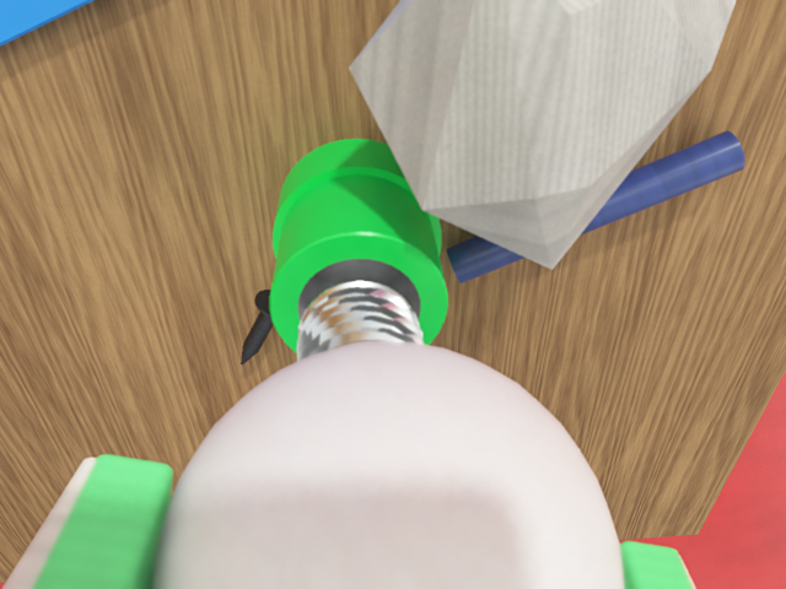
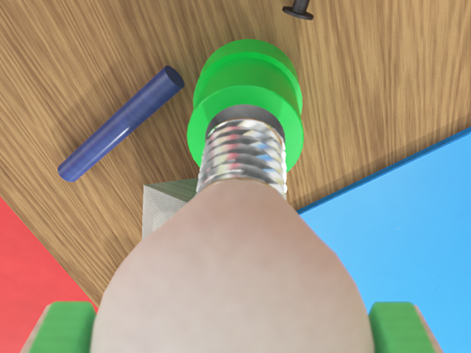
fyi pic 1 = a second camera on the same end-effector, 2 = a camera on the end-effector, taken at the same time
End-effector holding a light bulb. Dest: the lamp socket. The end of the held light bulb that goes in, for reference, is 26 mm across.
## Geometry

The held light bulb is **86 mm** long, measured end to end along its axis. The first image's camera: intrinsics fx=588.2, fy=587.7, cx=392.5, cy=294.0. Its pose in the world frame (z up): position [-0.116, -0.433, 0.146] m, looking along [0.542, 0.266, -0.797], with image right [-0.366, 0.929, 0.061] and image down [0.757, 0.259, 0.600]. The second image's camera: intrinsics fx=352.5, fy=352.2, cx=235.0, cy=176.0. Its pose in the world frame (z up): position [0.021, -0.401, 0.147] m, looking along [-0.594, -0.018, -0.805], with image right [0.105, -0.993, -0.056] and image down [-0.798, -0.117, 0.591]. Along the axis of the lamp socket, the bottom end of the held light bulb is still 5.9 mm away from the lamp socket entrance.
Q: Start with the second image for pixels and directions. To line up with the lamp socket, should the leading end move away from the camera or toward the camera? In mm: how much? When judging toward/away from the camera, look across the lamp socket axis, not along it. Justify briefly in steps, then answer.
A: The second image: leading end at [244, 147], lamp socket at [244, 141]
The first image: leading end at [358, 331], lamp socket at [359, 309]
Let g be the gap along the axis, d the offset away from the second image's camera, and s the offset to the right in the second image
s ≈ -0.1 mm
In the second image it looks 1.8 mm out along the axis: 0.51 g + 0.86 d = 1.8
In the first image it looks 4.7 mm out along the axis: 0.62 g - 0.75 d - 0.23 s = 4.7
Solving: g = 5.9 mm, d = -1.4 mm
=> Away, 1.4 mm
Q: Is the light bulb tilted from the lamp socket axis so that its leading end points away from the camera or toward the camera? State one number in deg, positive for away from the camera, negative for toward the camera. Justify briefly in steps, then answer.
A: Leading end at [244, 147]
50 mm back along its center line: [235, 296]
If it were straight, that would be at [235, 273]
The difference has a component of 27.4 px away from the camera
At about 2.85 px/mm, that's 27.4 / 2.85 = 9.6 mm
Its tail end leans asin(9.6 / 50) = 11° that way, so its leading end points toward the camera
=> -11
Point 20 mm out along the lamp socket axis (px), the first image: [361, 373]
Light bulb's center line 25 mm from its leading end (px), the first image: [367, 401]
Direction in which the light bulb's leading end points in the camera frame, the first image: [-0.12, -0.44, 0.89]
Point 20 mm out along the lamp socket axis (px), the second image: [242, 176]
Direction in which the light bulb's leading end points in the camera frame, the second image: [0.06, -0.73, 0.68]
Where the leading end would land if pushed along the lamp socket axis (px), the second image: [244, 138]
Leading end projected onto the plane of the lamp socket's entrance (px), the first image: [358, 314]
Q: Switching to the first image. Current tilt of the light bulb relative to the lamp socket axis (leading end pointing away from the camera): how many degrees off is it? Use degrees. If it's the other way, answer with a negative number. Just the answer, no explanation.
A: 11
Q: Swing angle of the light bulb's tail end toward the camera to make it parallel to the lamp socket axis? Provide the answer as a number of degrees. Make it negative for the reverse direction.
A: -11
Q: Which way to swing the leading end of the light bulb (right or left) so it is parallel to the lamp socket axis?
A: Right
